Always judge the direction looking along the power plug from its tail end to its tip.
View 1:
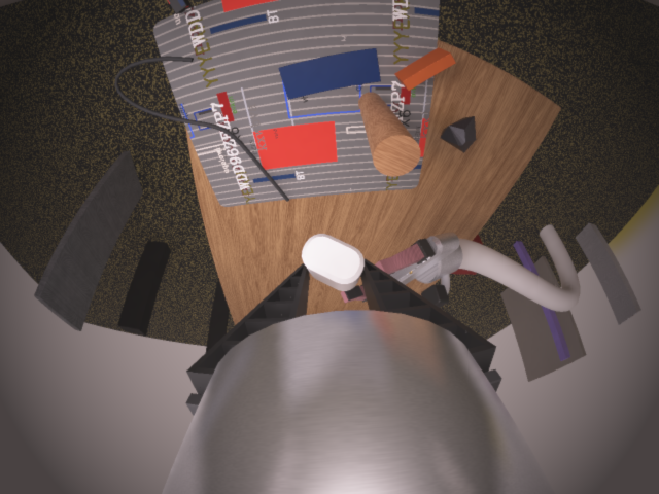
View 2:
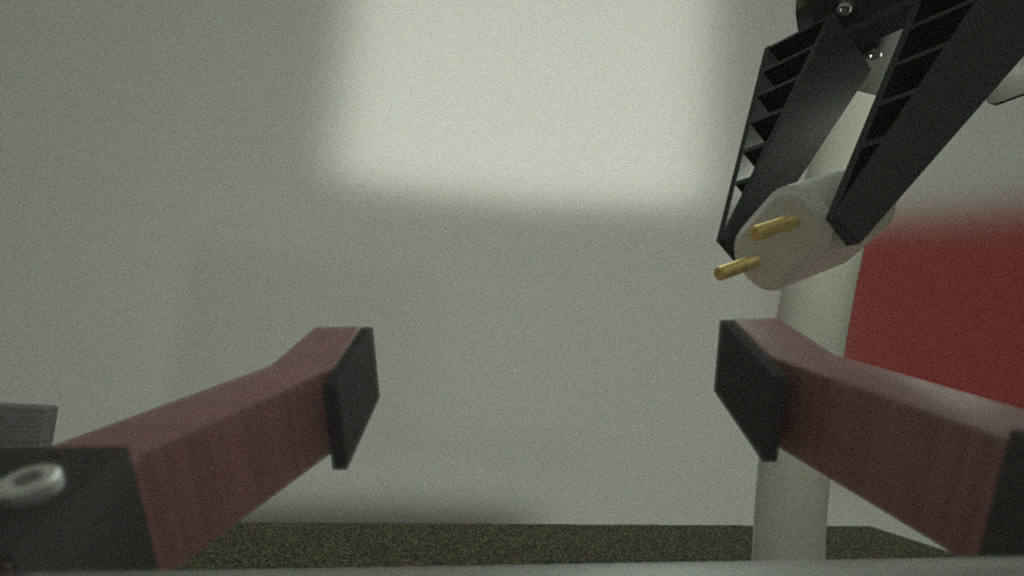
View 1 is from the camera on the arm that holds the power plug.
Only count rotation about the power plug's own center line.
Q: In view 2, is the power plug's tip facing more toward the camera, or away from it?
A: Toward
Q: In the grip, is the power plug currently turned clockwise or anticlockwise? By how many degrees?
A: 31 degrees clockwise
